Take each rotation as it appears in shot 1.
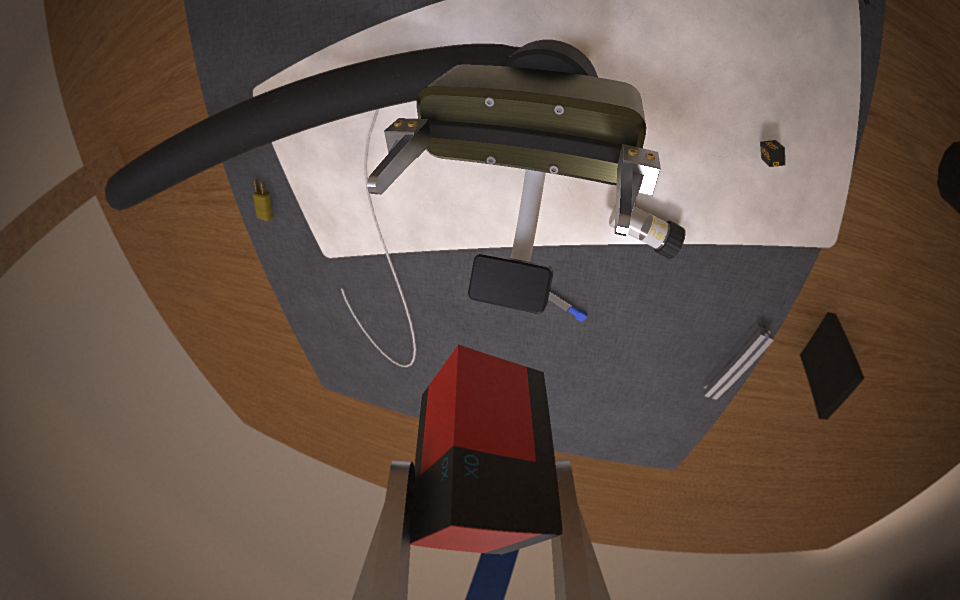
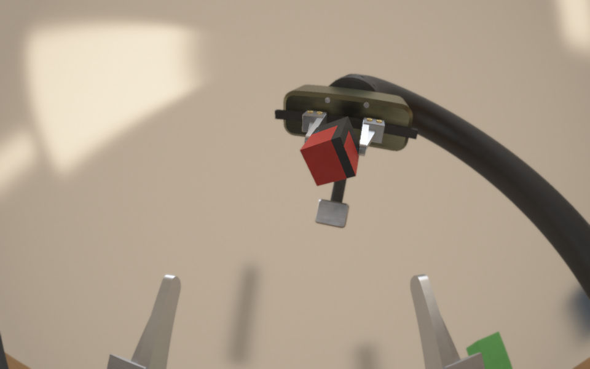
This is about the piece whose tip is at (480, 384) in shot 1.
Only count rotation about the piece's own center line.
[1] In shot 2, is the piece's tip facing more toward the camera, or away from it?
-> toward
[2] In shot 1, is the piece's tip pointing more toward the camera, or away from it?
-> away
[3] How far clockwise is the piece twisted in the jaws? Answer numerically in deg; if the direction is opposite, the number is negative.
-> 27
